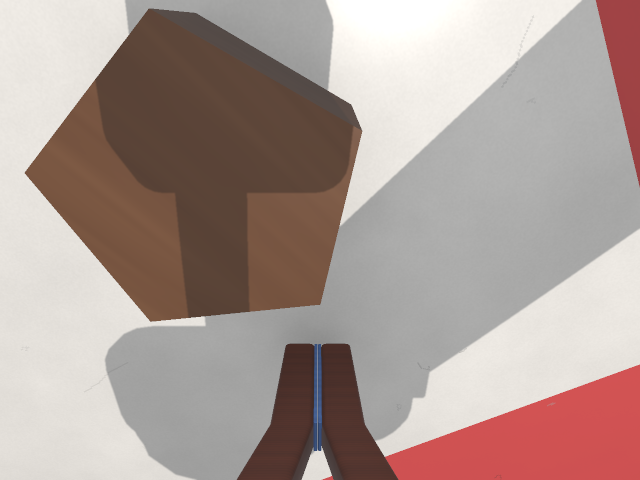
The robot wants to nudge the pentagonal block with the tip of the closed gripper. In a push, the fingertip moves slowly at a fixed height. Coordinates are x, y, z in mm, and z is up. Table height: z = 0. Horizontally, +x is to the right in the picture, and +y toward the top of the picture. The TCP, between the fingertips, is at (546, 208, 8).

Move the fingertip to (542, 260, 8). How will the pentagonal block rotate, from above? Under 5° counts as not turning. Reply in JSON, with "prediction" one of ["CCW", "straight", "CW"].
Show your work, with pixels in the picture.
The push goes from (317, 357) to (302, 219).
In the picture, it goes mostly up.
The center of mass is at (219, 180). Projected to the push's height, it's at (225, 171).
The push's line passes right of the center of mass.
Pushing up, right of the center of mass, turns it counterclockwise.
Answer: {"prediction": "CCW"}

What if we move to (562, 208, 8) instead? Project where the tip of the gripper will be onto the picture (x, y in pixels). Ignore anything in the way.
(366, 357)

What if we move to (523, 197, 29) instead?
(244, 433)

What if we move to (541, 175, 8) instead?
(306, 422)

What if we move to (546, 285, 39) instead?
(316, 170)

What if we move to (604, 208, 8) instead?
(489, 357)

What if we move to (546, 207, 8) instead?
(319, 359)
